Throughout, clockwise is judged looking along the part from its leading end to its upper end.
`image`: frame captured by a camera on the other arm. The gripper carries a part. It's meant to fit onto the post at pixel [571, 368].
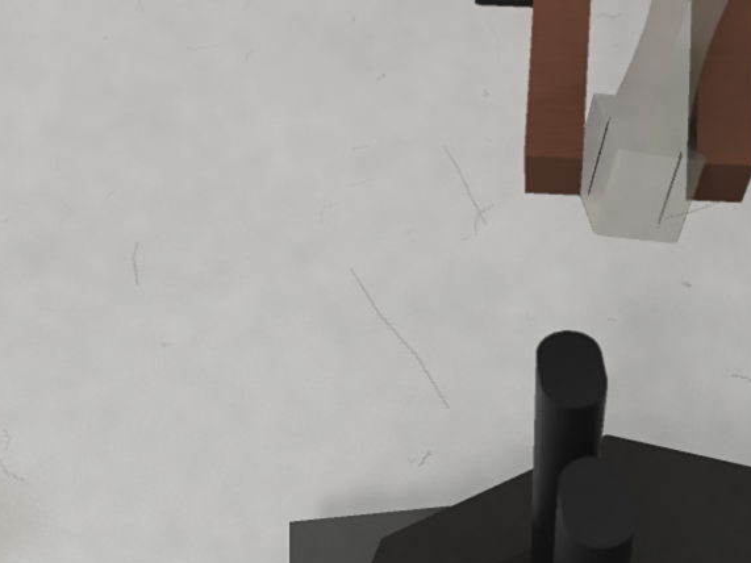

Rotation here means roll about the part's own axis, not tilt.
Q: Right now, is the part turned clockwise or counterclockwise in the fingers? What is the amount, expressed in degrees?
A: 12.4° clockwise
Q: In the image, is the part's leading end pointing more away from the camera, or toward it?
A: away
